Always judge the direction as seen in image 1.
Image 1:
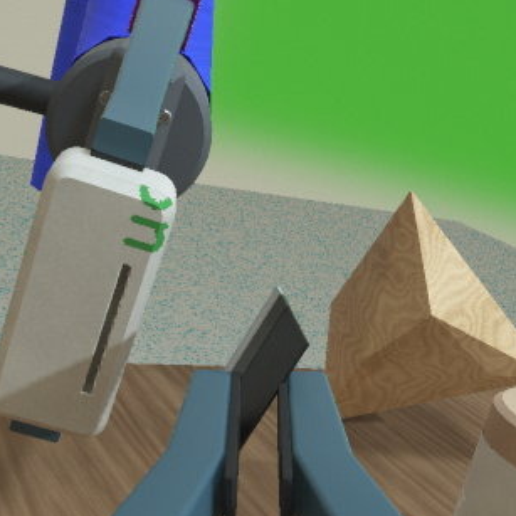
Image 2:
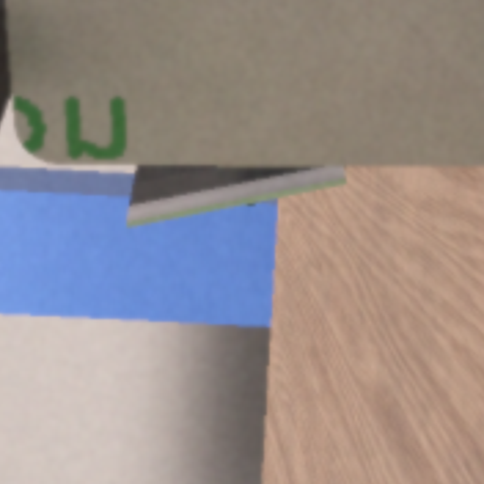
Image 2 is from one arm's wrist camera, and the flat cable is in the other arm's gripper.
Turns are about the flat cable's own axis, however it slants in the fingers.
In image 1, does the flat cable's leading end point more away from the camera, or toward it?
Away
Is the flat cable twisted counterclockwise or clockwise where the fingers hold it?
Clockwise
